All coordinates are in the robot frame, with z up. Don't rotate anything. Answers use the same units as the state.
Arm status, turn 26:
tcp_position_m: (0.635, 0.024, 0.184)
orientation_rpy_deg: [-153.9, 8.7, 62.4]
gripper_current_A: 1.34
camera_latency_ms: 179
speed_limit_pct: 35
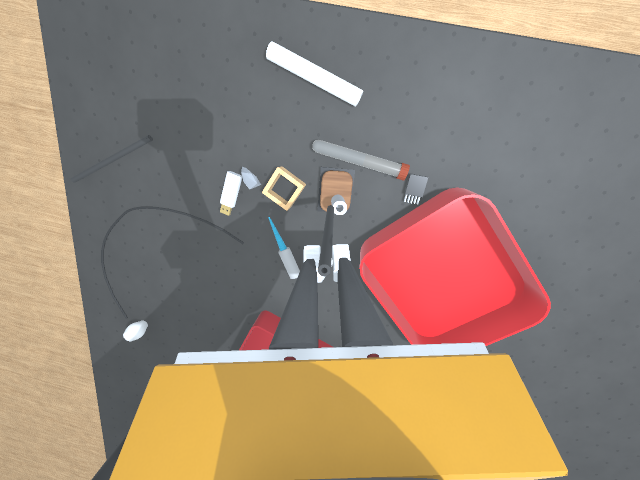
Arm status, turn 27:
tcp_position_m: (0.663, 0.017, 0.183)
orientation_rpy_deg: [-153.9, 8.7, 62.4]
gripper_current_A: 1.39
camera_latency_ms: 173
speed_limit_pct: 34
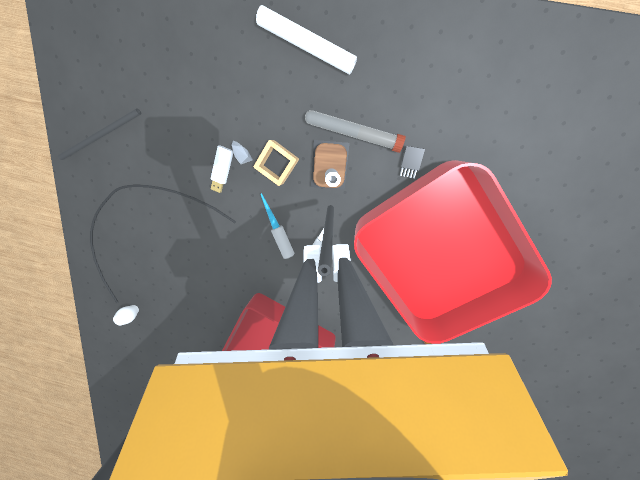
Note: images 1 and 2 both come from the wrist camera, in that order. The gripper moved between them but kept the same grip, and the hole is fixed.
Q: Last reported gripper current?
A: 1.39 A

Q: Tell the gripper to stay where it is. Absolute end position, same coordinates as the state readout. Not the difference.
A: (0.663, 0.017, 0.183)

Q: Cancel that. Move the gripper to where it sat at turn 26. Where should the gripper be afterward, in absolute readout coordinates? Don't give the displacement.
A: (0.635, 0.024, 0.184)
